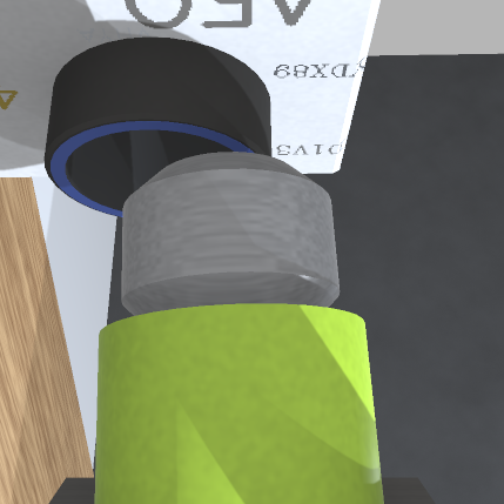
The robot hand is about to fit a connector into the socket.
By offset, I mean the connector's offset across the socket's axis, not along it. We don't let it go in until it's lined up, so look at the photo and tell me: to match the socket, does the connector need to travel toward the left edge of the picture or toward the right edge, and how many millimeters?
Toward the left edge, 6.5 mm

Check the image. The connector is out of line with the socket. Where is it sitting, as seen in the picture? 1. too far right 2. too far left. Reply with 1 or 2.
1

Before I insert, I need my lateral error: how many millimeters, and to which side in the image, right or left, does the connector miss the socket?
6.5 mm, right

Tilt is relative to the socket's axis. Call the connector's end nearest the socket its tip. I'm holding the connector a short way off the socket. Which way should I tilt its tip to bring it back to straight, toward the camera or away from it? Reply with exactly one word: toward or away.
away

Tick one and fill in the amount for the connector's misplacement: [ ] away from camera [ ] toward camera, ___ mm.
Toward camera, 7.1 mm

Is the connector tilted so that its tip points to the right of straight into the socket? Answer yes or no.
no

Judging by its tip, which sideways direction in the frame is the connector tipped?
Left
